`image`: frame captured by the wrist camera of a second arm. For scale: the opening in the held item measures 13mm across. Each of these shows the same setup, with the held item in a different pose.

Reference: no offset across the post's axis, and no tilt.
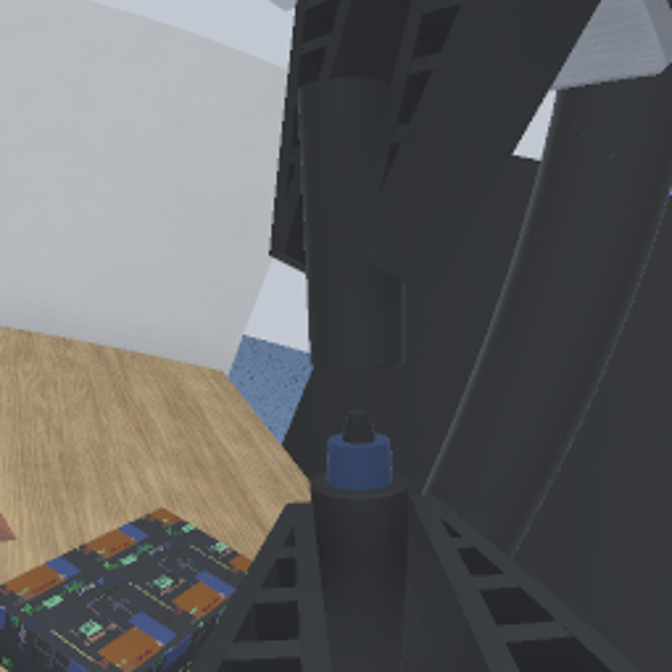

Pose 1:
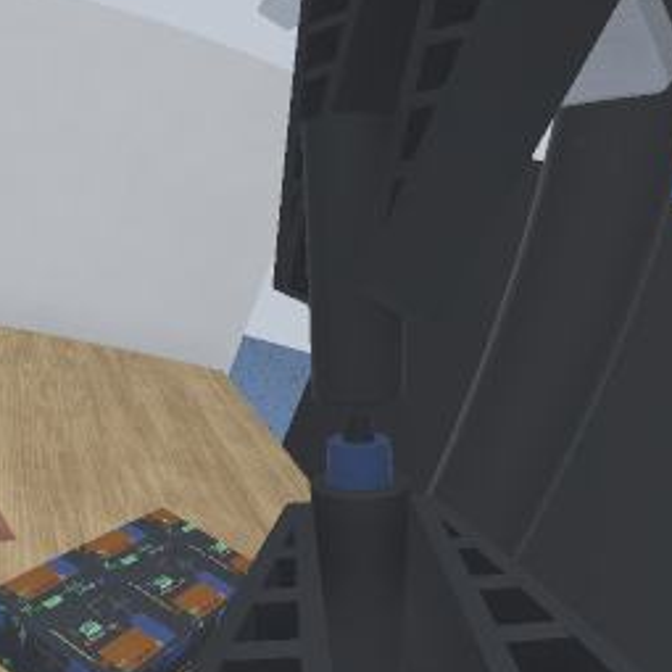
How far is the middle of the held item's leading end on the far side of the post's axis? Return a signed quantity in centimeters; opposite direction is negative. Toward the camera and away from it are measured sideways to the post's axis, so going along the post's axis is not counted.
+0.02

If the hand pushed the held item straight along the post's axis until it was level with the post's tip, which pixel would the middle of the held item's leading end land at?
(359, 412)

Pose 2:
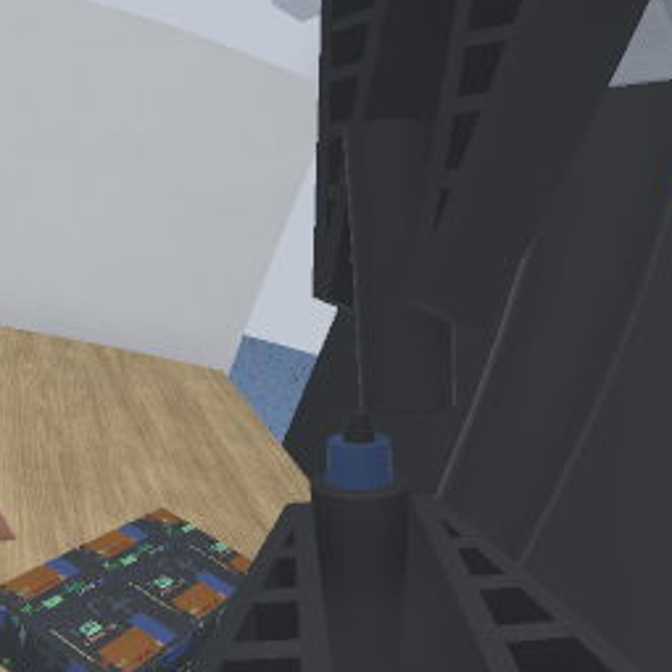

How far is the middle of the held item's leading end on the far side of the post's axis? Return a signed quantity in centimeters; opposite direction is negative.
-0.20

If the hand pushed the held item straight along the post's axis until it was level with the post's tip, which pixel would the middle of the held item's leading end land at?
(407, 415)

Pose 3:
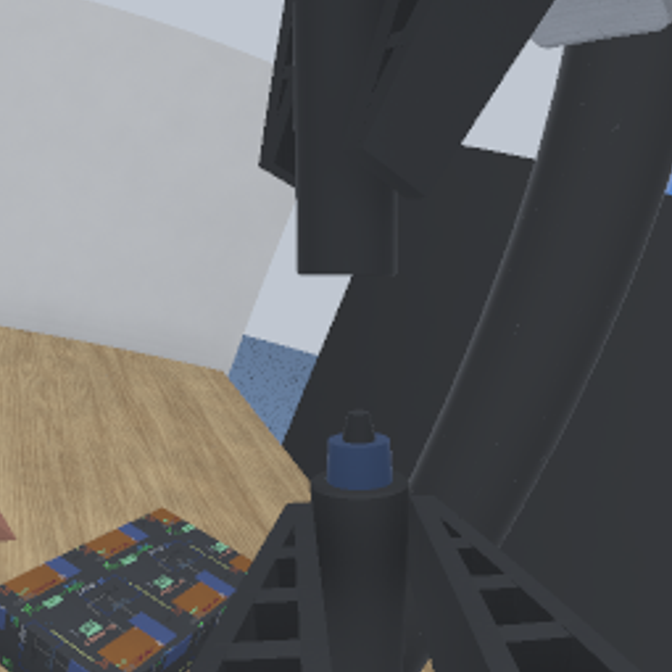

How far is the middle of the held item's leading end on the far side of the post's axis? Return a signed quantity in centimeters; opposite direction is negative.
-0.14

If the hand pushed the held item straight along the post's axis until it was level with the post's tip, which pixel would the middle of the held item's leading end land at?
(350, 414)

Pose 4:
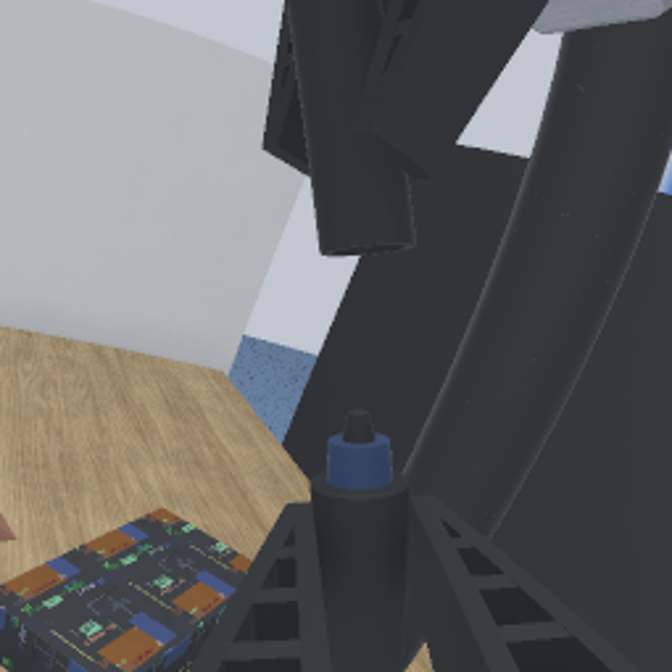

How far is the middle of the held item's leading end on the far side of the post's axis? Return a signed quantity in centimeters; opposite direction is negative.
+0.15

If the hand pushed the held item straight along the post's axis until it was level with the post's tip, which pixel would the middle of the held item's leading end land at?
(371, 410)

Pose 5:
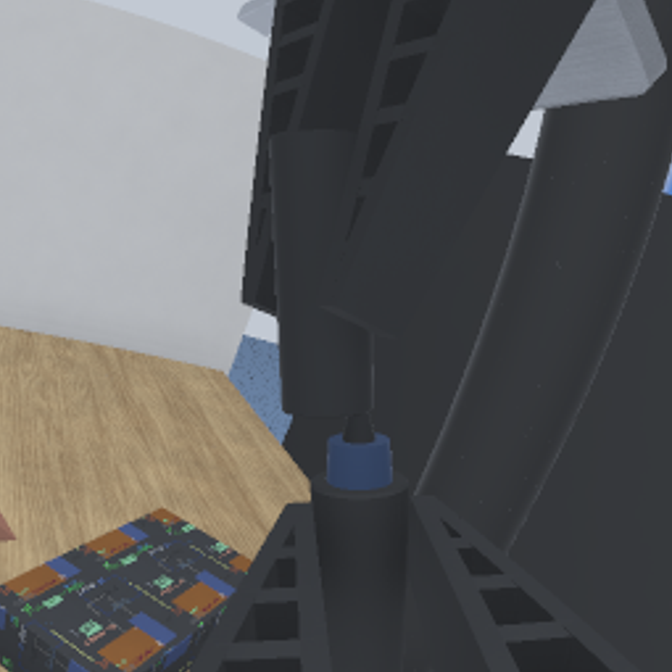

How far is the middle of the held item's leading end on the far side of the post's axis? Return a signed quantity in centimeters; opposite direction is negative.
+0.12

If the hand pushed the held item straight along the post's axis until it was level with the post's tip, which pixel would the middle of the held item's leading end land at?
(327, 411)
